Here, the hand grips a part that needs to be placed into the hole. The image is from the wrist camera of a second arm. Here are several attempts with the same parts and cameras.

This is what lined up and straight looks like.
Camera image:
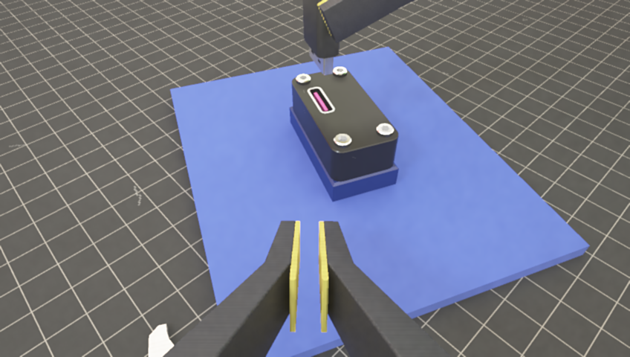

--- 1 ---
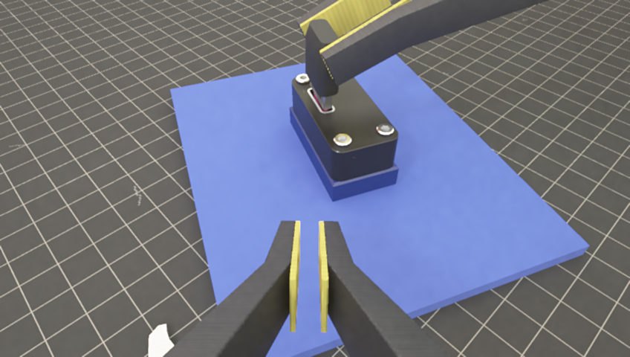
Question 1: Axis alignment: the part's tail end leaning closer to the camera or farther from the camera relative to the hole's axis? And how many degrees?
7 degrees closer

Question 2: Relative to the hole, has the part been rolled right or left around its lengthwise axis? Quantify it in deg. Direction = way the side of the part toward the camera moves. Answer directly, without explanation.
0 degrees

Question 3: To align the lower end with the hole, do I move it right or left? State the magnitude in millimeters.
0.0 mm
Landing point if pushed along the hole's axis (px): (320, 99)
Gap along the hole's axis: 2.1 mm

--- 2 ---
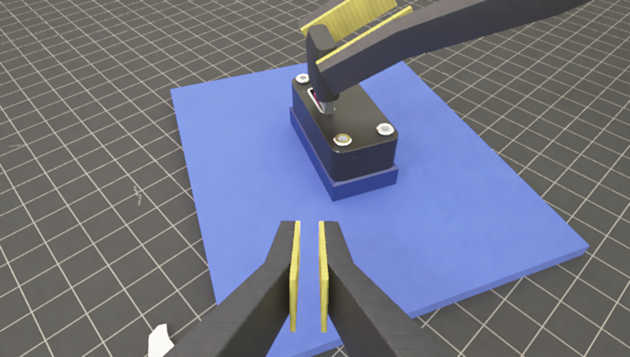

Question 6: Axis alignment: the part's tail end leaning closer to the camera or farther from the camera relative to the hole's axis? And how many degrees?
8 degrees closer

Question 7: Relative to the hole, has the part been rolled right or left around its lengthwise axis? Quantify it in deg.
4 degrees left

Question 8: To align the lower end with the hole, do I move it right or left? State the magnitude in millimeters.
1.4 mm left
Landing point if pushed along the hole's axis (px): (323, 103)
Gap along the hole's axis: 1.3 mm

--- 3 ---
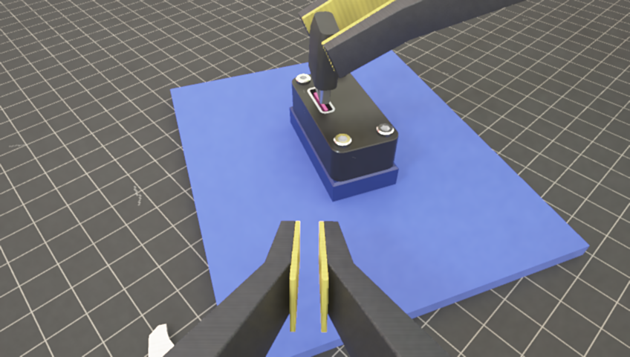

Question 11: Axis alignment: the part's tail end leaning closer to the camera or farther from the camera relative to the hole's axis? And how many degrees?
5 degrees closer

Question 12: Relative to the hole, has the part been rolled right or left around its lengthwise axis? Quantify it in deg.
9 degrees left

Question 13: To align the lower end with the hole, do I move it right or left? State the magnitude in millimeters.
0.1 mm left
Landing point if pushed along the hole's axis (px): (320, 100)
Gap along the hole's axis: 4.8 mm

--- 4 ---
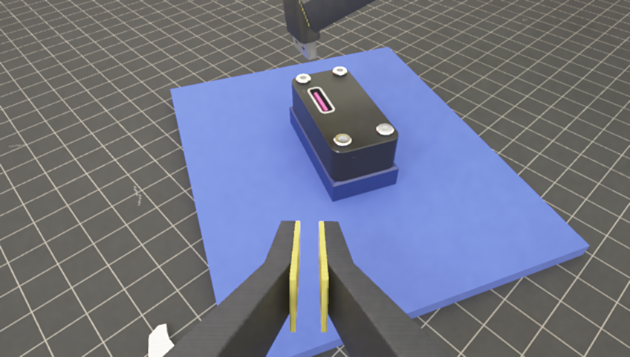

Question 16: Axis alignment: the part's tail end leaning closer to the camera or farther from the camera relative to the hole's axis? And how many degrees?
3 degrees farther

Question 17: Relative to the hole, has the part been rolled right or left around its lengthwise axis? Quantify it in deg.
4 degrees right

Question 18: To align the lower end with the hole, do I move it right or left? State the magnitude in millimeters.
6.7 mm right
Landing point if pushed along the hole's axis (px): (306, 81)
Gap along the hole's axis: 15.3 mm

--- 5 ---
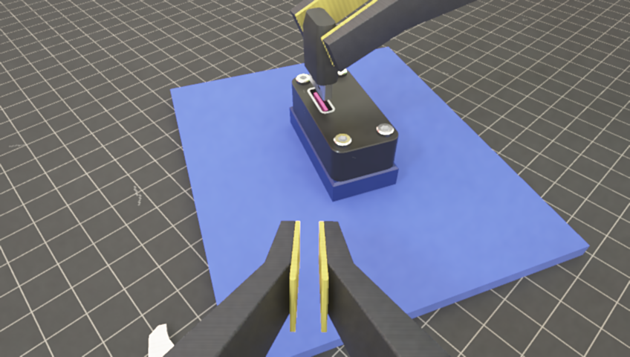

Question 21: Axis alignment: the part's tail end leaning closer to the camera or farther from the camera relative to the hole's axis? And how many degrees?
0 degrees

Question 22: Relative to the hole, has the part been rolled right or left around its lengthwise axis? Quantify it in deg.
0 degrees

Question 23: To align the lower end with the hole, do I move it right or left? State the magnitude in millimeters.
0.1 mm right
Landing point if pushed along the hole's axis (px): (320, 99)
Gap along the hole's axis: 5.5 mm

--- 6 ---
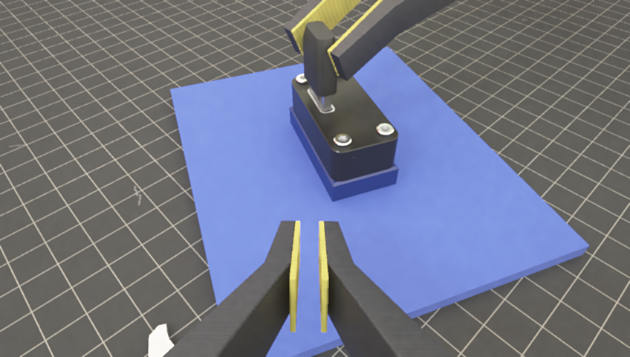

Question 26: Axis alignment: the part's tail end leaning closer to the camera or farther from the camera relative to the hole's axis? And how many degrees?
0 degrees

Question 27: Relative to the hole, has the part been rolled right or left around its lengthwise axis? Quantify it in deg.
0 degrees

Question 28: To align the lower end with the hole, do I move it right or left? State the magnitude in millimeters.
0.3 mm right
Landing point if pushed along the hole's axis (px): (320, 99)
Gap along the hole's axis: 0.2 mm

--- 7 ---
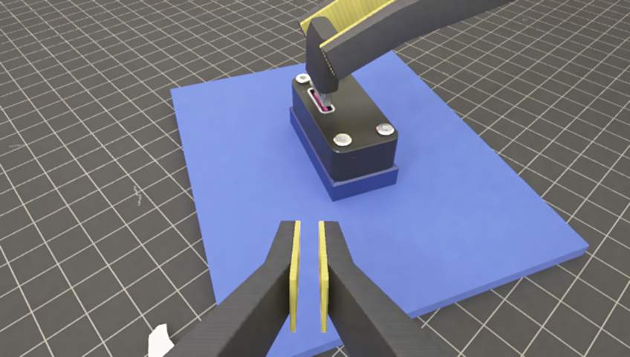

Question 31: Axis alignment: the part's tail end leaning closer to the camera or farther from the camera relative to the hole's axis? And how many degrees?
6 degrees closer

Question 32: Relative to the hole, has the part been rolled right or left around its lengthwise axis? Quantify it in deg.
0 degrees

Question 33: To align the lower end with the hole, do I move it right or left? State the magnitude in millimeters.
0.1 mm right
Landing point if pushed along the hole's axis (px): (320, 97)
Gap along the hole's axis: 2.1 mm
